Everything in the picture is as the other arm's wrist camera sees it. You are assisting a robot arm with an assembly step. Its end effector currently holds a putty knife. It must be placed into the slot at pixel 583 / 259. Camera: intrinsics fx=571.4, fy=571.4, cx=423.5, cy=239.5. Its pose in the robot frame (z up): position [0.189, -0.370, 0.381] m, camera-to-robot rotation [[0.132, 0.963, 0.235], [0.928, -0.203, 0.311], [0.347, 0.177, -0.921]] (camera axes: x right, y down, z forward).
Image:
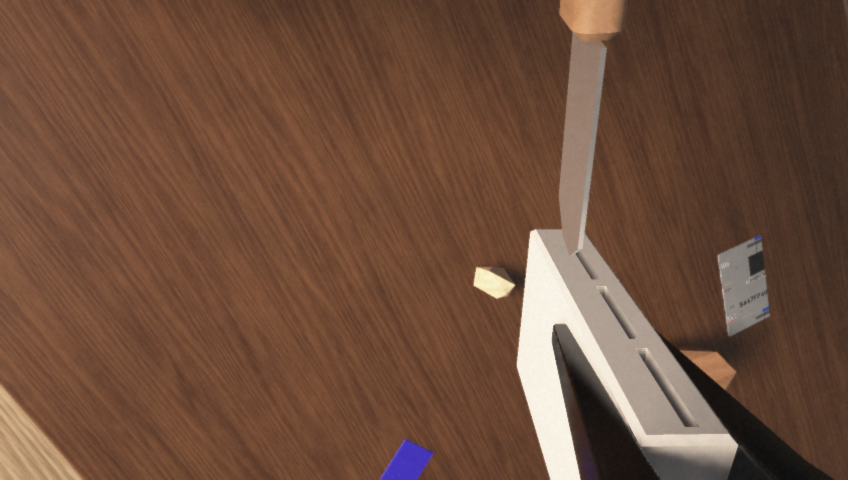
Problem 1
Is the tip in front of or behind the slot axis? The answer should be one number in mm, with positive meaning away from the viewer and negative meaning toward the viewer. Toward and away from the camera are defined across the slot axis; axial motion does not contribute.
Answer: -29.3
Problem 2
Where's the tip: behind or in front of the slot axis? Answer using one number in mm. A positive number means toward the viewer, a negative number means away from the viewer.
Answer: 29.3
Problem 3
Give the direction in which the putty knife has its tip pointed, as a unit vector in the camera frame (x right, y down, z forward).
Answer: [0.06, 0.82, 0.57]
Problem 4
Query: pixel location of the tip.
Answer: (567, 245)
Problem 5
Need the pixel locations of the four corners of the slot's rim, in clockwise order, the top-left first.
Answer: (567, 241), (576, 241), (601, 279), (591, 279)
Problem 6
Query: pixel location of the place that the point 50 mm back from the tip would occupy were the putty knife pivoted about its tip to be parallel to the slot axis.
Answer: (593, 47)
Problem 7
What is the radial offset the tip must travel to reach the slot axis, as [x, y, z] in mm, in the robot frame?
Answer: [-3.0, 22.2, -19.6]
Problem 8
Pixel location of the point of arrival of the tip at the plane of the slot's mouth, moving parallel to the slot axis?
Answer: (559, 301)
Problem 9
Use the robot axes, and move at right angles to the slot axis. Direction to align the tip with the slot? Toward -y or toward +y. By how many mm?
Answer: +y, 22.2 mm
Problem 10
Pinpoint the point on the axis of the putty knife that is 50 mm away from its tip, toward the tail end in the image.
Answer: (586, 56)
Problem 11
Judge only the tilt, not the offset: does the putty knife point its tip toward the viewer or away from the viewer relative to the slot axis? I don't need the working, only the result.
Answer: Away
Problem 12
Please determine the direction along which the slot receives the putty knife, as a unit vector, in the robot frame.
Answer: [0.97, -0.07, -0.23]
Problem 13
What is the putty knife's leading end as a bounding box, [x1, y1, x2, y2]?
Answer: [562, 235, 571, 256]
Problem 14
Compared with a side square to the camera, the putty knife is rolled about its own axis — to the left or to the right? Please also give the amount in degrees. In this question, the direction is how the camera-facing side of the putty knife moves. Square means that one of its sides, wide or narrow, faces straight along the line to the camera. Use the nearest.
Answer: Right, 14°
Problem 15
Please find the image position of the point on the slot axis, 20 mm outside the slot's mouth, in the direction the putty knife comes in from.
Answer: (592, 200)
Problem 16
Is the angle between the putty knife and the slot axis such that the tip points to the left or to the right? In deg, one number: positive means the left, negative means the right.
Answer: -1
